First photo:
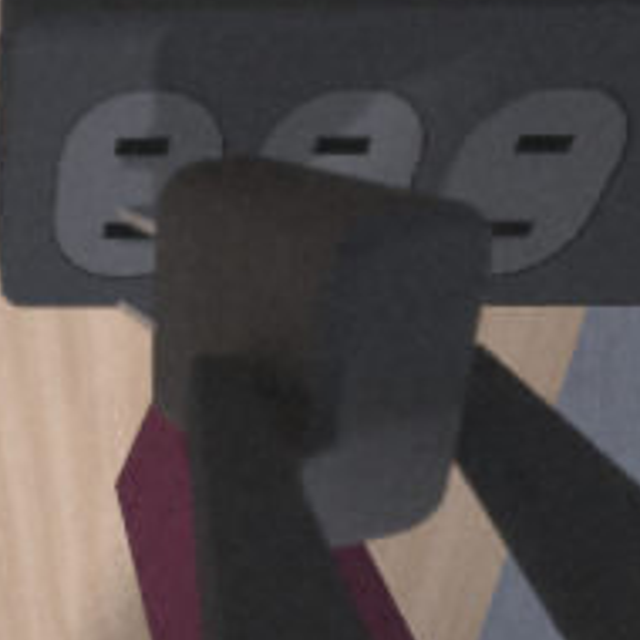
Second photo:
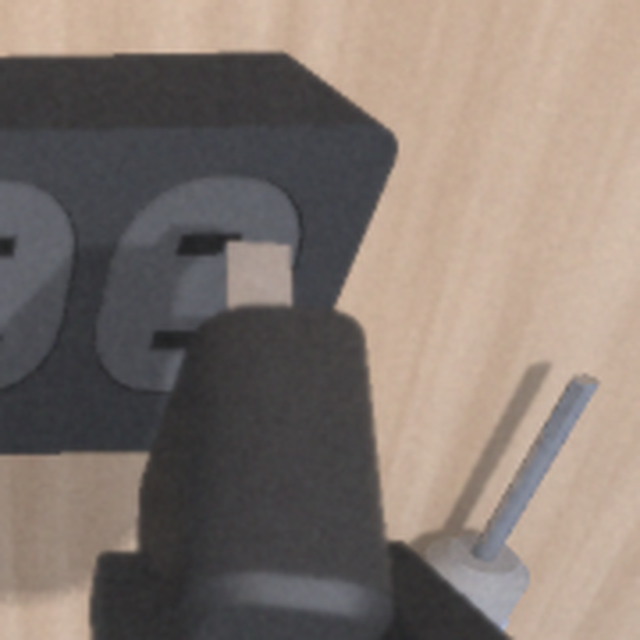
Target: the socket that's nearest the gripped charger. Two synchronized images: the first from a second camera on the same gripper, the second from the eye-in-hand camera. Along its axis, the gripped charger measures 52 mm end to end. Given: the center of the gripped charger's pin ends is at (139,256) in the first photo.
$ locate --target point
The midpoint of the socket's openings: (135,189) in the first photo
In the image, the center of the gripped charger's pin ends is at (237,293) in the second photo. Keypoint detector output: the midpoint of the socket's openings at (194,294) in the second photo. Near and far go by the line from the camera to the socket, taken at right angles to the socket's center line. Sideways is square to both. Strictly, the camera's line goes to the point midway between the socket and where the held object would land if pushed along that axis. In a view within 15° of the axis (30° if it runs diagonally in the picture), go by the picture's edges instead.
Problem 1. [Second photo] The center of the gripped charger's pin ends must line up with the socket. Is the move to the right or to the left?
left

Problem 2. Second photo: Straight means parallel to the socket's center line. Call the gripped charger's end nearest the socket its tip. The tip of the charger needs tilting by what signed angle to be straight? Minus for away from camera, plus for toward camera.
-2°

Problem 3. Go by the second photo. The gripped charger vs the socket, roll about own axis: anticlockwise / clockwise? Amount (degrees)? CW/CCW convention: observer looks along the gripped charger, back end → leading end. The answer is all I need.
3° anticlockwise

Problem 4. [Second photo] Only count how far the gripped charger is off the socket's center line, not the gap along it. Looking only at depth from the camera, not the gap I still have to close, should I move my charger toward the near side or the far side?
Toward the far side.

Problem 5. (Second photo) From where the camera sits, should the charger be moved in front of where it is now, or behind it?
behind

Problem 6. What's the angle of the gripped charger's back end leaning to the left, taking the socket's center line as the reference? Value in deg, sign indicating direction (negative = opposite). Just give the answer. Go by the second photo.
20

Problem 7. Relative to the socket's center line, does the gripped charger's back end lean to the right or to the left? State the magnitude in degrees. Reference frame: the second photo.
20° left
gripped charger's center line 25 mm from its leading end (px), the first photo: (237,307)
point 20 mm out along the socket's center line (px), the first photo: (164,259)
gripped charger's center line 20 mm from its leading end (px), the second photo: (239,424)
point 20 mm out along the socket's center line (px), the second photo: (247,376)
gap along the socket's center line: 10 mm
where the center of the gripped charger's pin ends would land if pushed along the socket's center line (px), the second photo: (210,255)
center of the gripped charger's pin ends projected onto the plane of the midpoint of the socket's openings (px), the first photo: (126,221)

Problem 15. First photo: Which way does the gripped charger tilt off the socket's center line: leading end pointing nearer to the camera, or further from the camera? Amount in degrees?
8° further

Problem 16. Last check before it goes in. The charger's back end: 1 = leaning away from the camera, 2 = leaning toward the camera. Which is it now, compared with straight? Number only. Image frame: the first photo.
2
